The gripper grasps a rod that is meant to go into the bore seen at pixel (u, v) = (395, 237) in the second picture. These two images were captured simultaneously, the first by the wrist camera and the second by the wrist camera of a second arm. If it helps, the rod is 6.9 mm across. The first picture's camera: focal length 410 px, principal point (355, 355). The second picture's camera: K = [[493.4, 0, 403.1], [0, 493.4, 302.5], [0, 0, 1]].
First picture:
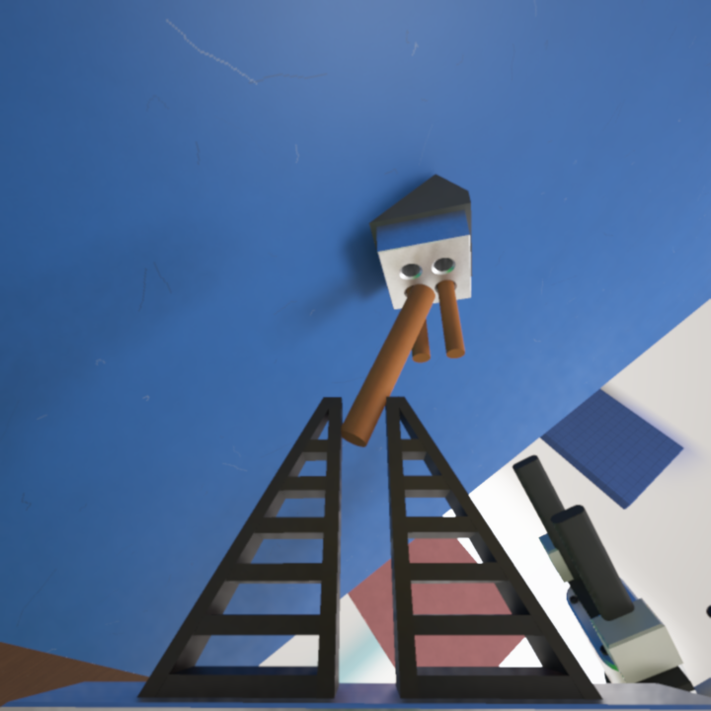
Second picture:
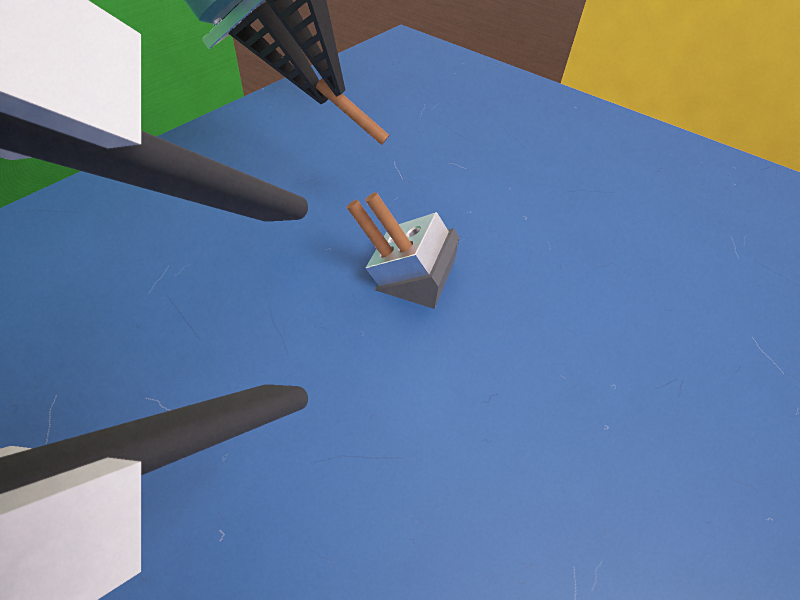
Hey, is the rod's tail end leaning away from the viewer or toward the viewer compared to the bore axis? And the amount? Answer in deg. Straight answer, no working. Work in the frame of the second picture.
away, 19 degrees
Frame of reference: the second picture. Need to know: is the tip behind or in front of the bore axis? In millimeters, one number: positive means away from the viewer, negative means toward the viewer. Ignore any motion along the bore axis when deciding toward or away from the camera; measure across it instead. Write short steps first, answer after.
The second picture: tip at (385, 140), bore at (395, 237)
The first picture: tip at (423, 293), bore at (410, 271)
Let g be the gap along the axis, d the offset away from the second picture's camera, and s the offset to the right in the second picture
s ≈ 24.7 mm
In the second picture it looks 46.0 mm out along the axis: 0.92 g + 0.4 d - 0.02 s = 46.0
In the first picture it looks 6.1 mm out along the axis: 0.74 g - 0.51 d - 0.44 s = 6.1
Solving: g = 39.9 mm, d = 24.6 mm
=> 24.6
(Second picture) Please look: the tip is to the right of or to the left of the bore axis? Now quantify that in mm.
right, 24.7 mm
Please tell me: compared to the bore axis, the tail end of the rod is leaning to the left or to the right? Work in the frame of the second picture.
left
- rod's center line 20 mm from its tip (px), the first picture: (395, 350)
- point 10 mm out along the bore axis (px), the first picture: (412, 291)
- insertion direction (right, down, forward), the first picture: [0.00, -0.85, 0.52]
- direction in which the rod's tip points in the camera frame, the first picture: [0.42, -0.78, 0.46]
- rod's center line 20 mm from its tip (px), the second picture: (356, 115)
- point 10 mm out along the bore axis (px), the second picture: (385, 223)
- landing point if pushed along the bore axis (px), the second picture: (422, 198)
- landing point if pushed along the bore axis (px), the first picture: (412, 197)
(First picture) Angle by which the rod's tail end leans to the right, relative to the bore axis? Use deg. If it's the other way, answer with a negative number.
-25
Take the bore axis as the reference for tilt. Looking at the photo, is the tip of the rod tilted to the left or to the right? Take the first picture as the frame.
To the right.
